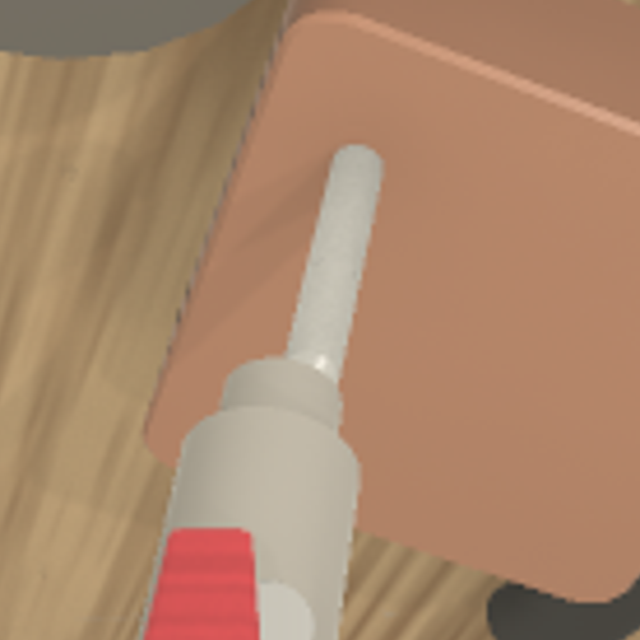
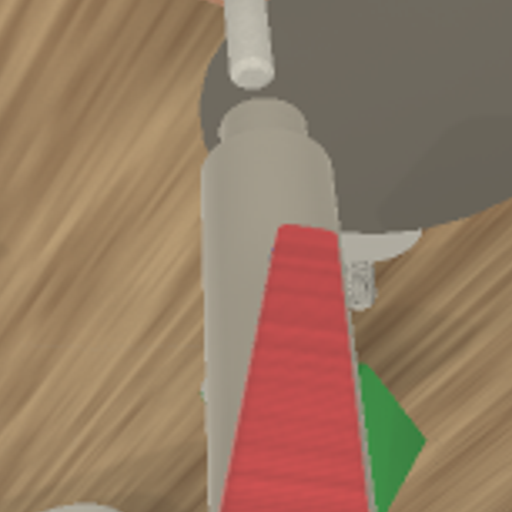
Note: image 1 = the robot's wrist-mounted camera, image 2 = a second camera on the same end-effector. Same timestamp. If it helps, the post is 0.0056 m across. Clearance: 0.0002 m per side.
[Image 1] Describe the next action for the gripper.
Swing the grasped piece's rear end 2 deg left, pivoting on its leading end. Move the grasped piece 2.0 mm right and 3.0 mm away from the camera. Then guide it straight on.
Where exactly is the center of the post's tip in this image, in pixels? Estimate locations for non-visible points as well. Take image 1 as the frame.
(309, 381)
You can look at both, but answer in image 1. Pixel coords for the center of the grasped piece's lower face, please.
(283, 396)
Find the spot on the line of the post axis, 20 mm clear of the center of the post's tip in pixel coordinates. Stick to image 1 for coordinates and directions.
(272, 543)
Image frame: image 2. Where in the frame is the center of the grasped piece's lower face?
(263, 128)
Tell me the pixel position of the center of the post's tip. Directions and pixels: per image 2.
(252, 78)
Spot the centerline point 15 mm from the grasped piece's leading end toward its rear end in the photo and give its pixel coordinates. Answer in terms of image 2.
(269, 216)
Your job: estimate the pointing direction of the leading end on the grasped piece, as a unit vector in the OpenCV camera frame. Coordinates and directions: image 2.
[-0.13, -0.73, 0.67]
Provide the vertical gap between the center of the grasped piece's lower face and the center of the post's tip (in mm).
5.5 mm
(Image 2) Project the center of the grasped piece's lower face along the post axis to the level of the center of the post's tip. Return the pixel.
(259, 97)
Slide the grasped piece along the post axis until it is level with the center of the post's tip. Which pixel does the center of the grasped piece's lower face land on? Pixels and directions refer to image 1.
(293, 354)
